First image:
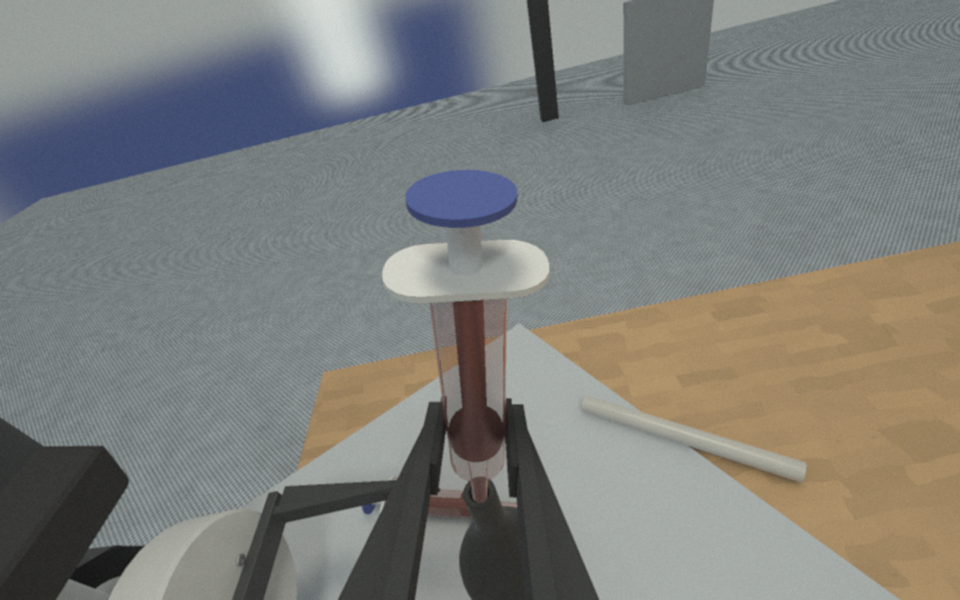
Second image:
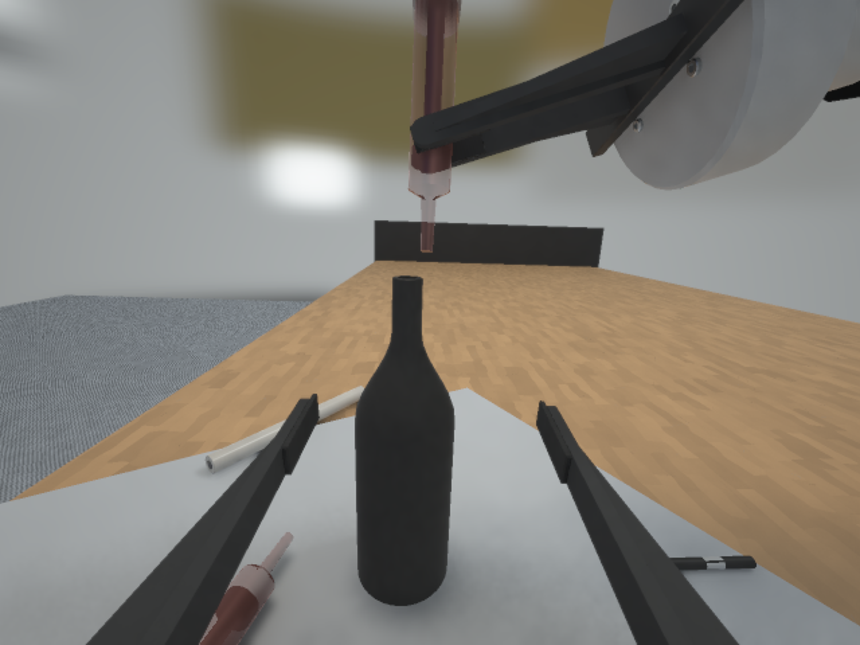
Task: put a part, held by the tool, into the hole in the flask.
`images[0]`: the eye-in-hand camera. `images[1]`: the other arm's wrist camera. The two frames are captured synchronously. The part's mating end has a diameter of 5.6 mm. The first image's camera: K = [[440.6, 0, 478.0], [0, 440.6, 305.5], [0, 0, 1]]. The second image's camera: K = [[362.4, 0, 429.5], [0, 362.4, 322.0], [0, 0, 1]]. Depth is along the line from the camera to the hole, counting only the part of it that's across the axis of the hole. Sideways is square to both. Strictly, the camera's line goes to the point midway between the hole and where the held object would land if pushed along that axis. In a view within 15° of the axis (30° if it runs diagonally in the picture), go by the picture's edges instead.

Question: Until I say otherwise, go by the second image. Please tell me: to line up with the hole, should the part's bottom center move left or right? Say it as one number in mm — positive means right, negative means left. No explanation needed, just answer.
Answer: -6.9

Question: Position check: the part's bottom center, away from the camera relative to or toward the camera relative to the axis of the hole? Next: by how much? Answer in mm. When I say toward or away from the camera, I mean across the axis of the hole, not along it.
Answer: 1.8 mm away

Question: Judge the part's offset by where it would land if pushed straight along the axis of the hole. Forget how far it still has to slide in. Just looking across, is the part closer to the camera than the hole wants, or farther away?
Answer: farther away

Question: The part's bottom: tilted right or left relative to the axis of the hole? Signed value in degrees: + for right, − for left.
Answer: -1

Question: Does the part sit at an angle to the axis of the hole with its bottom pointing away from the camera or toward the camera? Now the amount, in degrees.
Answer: 10 deg toward

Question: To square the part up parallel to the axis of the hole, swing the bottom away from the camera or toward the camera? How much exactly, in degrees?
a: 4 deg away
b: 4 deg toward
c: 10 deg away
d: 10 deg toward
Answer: c

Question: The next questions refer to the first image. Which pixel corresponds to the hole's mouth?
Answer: (478, 491)

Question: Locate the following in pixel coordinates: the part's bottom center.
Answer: (480, 496)

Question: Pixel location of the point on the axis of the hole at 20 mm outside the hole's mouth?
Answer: (465, 460)

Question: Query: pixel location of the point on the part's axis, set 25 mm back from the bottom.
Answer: (477, 452)

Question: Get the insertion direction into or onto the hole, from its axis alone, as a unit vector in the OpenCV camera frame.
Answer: [0.21, 0.75, 0.62]

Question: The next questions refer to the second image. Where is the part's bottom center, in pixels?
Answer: (426, 251)

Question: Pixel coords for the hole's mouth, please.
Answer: (407, 277)

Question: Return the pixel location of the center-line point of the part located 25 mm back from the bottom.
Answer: (429, 183)

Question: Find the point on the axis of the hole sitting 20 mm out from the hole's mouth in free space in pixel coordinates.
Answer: (408, 222)

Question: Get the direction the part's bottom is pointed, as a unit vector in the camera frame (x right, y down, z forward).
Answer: [-0.04, 1.00, 0.07]

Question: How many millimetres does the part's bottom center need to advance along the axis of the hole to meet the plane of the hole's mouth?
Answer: 9.8 mm

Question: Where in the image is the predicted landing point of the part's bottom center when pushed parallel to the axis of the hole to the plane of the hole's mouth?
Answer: (425, 277)

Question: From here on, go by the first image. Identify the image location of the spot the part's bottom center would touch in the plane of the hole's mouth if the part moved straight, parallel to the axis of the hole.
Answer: (486, 510)
